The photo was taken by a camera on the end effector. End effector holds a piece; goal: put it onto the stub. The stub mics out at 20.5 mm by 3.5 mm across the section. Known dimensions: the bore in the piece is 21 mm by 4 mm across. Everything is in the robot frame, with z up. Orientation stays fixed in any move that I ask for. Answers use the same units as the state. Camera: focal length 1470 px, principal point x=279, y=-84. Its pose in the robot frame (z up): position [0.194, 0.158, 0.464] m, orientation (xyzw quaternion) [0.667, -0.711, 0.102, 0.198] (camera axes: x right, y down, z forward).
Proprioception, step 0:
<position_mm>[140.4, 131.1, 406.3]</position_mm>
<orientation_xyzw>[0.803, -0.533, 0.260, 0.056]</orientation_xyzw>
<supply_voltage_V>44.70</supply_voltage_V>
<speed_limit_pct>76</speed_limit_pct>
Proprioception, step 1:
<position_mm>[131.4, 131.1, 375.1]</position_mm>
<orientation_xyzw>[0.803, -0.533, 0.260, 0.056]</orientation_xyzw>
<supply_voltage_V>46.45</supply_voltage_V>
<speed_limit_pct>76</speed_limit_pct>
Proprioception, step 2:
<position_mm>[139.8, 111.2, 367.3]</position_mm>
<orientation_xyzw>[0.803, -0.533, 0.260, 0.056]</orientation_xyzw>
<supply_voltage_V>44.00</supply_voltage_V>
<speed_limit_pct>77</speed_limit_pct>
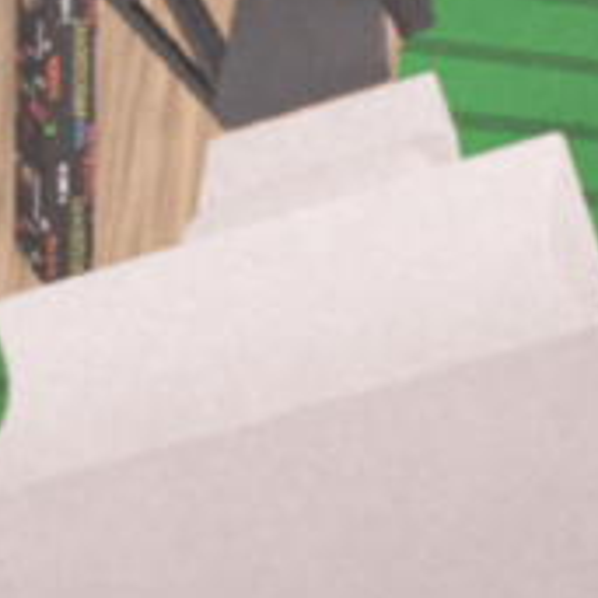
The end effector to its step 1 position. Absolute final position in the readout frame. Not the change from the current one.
[131.4, 131.1, 375.1]

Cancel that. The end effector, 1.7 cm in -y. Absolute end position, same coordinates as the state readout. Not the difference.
[139.8, 94.2, 367.3]
